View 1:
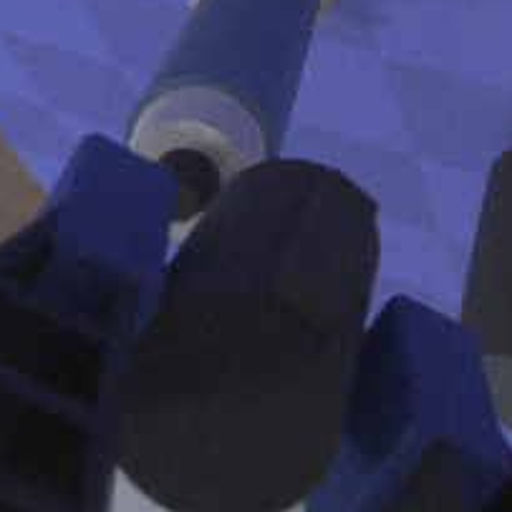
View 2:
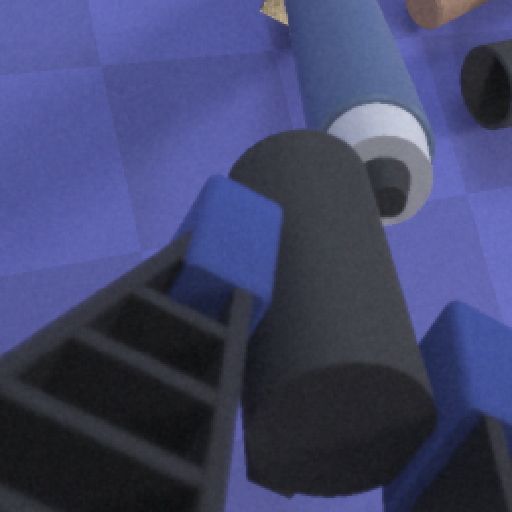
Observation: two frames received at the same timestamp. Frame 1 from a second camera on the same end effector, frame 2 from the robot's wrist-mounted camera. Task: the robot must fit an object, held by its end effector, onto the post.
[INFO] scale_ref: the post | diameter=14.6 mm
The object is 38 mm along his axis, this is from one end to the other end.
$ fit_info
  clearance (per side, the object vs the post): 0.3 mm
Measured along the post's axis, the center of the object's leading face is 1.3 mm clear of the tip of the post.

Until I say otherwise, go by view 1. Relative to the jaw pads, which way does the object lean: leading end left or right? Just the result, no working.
right
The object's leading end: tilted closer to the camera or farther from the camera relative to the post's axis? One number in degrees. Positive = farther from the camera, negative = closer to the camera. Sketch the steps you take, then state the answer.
If it were straight, the object would be seen about 25° from end-on
It's seen about 19° from end-on
Its tail end leans 25 - 19 = 6° closer to the camera, so its leading end points farther from the camera
Final answer: 6
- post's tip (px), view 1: (176, 202)
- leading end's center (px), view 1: (290, 244)
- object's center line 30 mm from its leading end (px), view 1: (237, 364)
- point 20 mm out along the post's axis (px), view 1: (135, 297)
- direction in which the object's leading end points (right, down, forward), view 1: [0.18, -0.17, 0.97]
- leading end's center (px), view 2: (297, 188)
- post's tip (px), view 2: (388, 202)
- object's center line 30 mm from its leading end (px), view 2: (331, 367)
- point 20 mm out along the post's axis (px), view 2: (415, 292)
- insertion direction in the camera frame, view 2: [-0.08, -0.41, 0.91]
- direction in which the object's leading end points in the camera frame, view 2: [-0.13, -0.52, 0.84]
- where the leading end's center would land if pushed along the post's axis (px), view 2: (296, 183)
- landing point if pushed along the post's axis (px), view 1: (291, 238)
